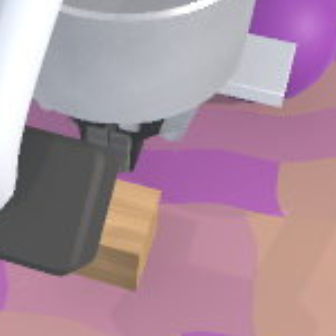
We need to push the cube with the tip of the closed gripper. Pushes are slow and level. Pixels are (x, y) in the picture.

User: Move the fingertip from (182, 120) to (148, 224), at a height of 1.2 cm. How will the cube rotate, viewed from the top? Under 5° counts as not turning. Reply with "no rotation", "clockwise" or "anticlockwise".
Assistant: clockwise
